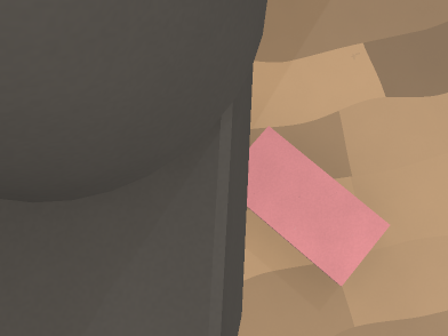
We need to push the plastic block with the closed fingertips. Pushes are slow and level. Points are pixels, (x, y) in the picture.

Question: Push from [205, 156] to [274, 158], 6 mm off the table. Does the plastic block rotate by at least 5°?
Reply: Yes.
